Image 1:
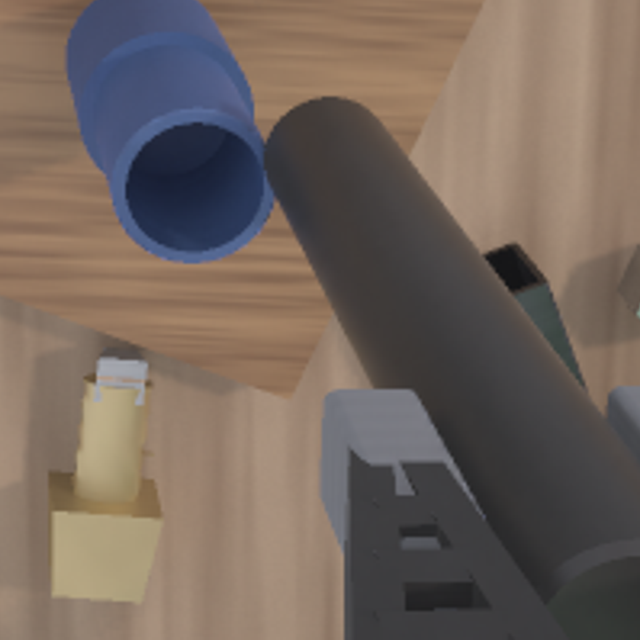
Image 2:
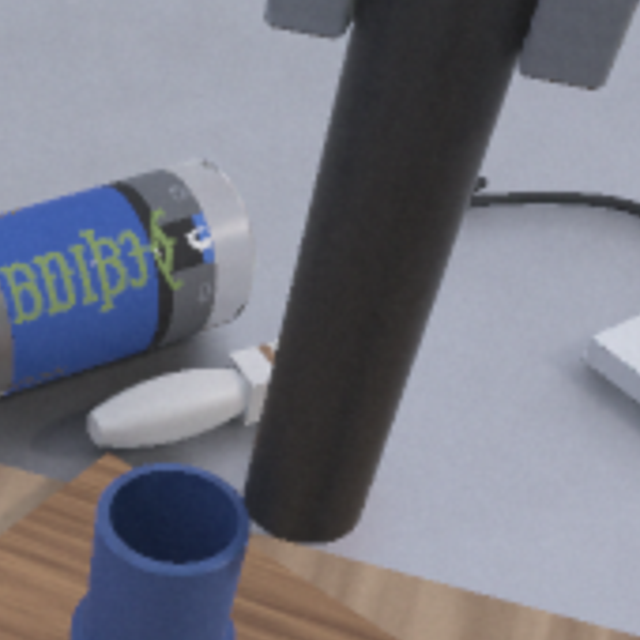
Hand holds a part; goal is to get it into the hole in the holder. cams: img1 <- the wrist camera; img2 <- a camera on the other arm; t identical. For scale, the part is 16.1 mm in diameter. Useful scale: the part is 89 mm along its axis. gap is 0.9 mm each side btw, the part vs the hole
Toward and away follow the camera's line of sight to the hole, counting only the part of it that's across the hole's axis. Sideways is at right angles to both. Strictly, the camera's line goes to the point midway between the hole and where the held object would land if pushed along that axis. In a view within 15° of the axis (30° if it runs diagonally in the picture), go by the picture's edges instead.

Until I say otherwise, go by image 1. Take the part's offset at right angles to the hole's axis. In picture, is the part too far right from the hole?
Yes
